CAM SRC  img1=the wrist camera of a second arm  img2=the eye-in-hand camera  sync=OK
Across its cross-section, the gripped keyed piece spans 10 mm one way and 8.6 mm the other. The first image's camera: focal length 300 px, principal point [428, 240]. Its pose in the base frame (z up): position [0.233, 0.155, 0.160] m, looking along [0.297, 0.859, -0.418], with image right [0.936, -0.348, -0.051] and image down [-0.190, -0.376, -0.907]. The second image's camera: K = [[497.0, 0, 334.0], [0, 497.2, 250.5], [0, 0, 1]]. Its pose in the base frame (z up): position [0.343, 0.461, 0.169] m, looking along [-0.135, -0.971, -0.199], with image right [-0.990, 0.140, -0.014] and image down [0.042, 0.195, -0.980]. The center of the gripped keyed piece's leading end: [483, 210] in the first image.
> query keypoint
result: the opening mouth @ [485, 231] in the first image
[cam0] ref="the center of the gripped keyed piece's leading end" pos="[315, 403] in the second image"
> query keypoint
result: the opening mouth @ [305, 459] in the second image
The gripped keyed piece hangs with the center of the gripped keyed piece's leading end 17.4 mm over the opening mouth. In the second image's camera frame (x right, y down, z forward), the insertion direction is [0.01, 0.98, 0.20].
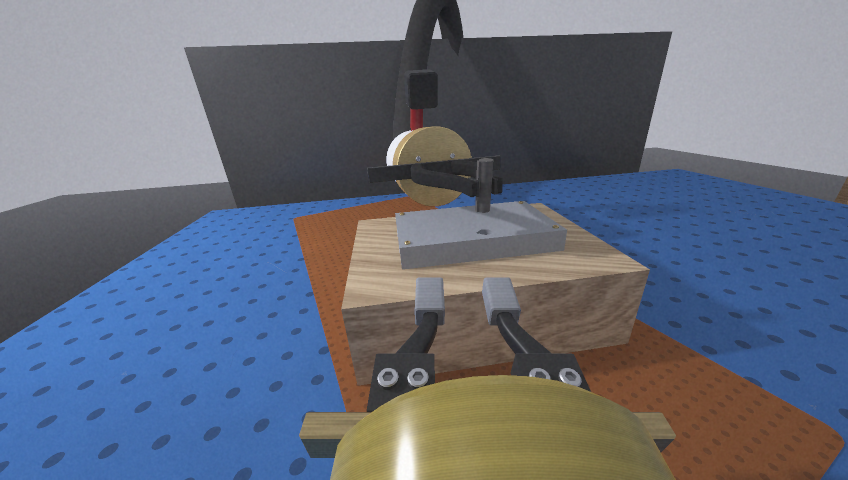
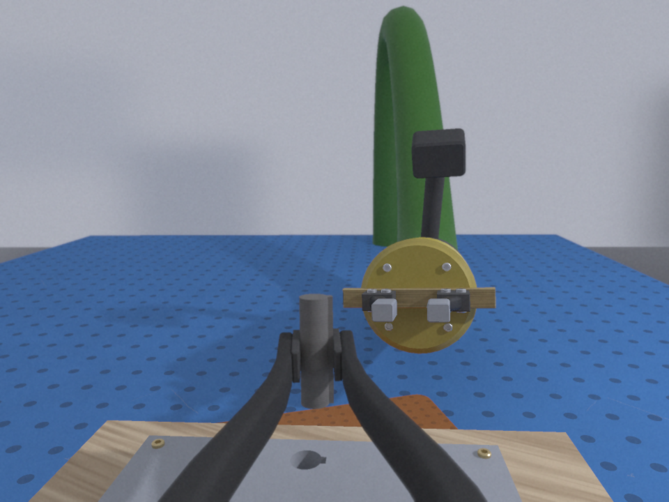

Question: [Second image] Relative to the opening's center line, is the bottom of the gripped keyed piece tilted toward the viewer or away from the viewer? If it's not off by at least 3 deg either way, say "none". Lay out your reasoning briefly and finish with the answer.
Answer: Bottom at [315, 403]
30 mm back along its center line: [313, 307]
If it were straight, that would be at [312, 309]
The difference has a component of 2.5 px away from the viewer
At about 1.05 px/mm, that's 2.5 / 1.05 = 2.4 mm
Its upper end leans asin(2.4 / 30) = 5° that way, so its bottom points toward the viewer
Answer: Toward
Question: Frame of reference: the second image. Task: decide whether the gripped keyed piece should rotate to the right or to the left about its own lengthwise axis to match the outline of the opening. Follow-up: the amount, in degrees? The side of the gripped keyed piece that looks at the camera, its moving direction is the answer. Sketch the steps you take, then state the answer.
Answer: Across its bottom, its midline runs from [298, 404] to [331, 401]
Matched to the opening, that would run from [299, 402] to [331, 403]
So it's rolled about 13° to the right
Answer: 13 deg left
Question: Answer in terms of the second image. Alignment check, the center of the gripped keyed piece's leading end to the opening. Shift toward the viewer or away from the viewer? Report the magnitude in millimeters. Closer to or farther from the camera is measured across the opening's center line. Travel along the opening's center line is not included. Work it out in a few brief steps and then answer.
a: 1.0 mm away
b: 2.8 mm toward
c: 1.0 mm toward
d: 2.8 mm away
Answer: The second image: bottom at [315, 403], opening at [305, 459]
The first image: bottom at [483, 210], opening at [485, 231]
Let g be the gap along the axis, d the offset away from the second image's camera, and s the offset to the right in the second image
s ≈ 3.3 mm
In the second image it looks 15.9 mm out along the axis: 0.83 g + 0.56 d - 0.01 s = 15.9
In the first image it looks 14.4 mm out along the axis: 0.92 g - 0.35 d - 0.17 s = 14.4
Solving: g = 17.3 mm, d = 2.8 mm
Answer: b
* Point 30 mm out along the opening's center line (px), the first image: [486, 190]
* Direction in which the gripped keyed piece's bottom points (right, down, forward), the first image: [0.04, 0.87, 0.49]
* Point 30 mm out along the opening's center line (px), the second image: [303, 369]
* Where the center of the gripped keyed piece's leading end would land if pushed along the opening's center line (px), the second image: [316, 453]
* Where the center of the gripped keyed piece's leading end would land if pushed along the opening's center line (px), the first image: [482, 234]
